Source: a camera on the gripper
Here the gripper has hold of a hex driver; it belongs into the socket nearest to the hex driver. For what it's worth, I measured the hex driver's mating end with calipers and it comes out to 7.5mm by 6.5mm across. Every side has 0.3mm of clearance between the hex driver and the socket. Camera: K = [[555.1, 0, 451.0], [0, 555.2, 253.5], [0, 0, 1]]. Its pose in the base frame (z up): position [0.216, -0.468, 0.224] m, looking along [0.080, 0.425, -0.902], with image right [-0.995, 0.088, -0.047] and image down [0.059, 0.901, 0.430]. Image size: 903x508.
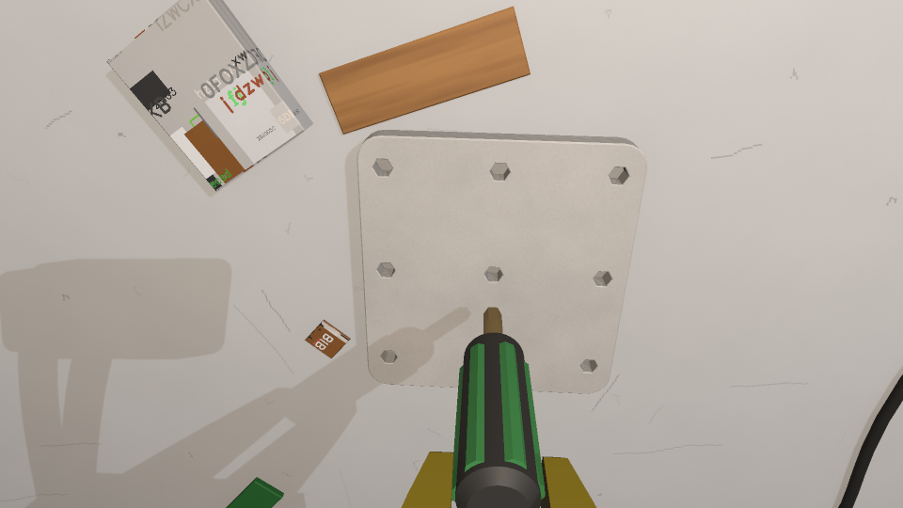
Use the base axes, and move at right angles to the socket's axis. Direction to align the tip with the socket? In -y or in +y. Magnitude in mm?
-y, 8.8 mm

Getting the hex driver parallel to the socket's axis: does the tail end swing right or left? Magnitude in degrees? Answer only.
0°

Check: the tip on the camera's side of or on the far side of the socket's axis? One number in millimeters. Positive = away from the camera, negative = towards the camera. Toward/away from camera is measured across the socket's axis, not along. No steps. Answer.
8.8

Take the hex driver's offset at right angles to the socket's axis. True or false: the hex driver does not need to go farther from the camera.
True

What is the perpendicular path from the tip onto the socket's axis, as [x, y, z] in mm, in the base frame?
[-1.3, -8.8, 0.0]

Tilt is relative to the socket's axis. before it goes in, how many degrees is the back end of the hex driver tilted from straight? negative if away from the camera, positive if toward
+3°

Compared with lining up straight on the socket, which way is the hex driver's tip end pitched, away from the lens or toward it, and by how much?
Away from the lens, 3°

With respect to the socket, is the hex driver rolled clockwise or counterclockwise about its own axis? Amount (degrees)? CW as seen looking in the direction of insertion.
0°

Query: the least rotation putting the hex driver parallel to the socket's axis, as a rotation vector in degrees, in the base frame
[-3, 0, 0]

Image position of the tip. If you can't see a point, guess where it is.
(492, 313)

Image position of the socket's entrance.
(493, 274)

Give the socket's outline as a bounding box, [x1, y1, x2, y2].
[484, 267, 502, 282]

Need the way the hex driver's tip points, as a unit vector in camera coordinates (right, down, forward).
[0.05, -0.38, 0.92]

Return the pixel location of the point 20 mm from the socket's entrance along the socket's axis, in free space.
(494, 298)

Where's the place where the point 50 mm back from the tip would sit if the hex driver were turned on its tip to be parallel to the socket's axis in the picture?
(495, 394)

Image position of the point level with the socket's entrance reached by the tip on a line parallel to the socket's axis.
(491, 292)

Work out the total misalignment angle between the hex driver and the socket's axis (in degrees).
3°
